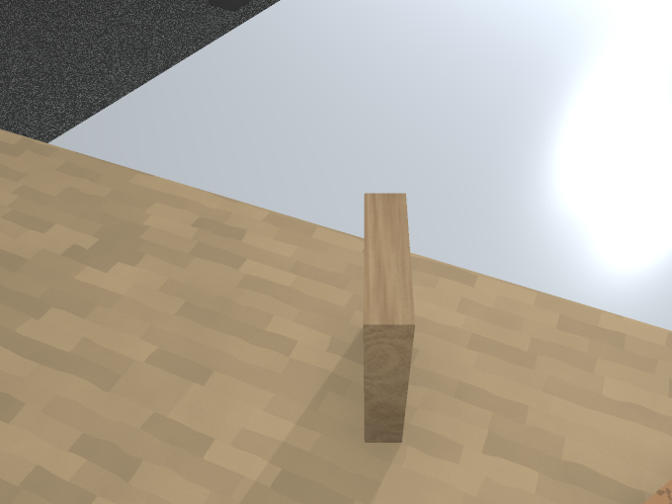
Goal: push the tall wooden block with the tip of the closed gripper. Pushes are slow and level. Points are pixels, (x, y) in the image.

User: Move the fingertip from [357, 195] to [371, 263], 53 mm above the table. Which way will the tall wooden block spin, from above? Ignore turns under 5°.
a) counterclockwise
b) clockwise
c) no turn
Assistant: c
